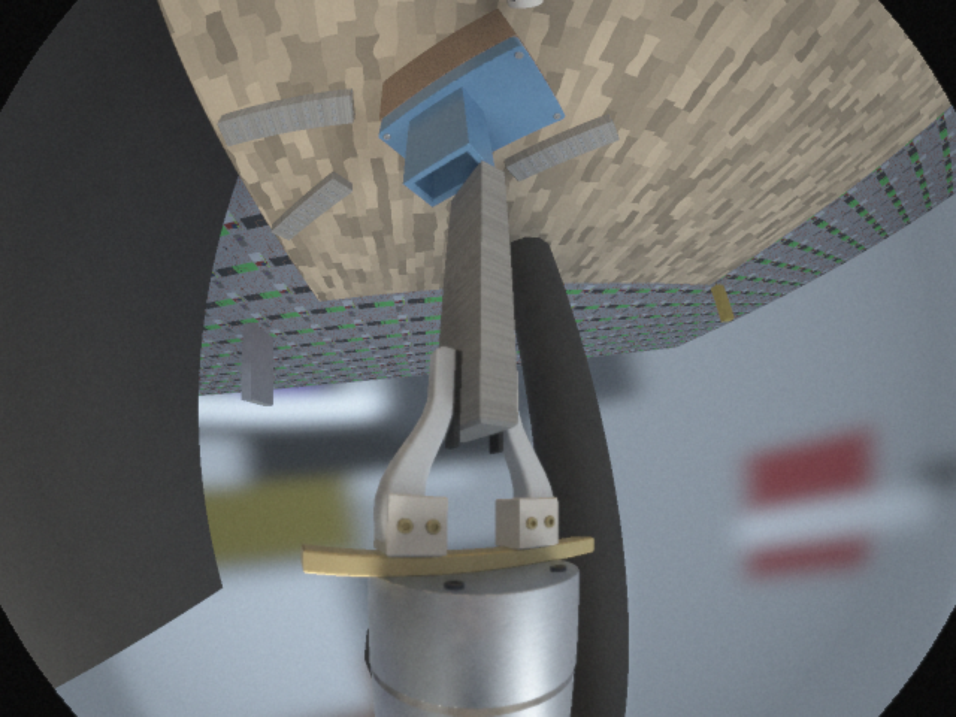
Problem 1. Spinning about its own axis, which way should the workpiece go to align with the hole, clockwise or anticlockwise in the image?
It should go clockwise.
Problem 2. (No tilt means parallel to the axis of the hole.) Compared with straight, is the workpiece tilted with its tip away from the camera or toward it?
It's tilted with its tip away from the camera.
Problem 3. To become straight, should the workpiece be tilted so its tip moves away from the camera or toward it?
It should be tilted so its tip moves toward the camera.
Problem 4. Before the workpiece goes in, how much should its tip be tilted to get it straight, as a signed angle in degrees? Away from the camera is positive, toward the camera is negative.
-7°
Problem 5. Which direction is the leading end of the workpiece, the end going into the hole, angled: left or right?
right
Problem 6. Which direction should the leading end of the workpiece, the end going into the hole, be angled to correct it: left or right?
left
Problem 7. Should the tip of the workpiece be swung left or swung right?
It should be swung left.
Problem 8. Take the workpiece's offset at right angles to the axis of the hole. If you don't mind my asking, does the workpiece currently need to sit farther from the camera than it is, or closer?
closer
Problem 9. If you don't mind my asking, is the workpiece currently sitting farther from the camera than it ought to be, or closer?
farther
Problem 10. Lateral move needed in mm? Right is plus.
-14.4 mm
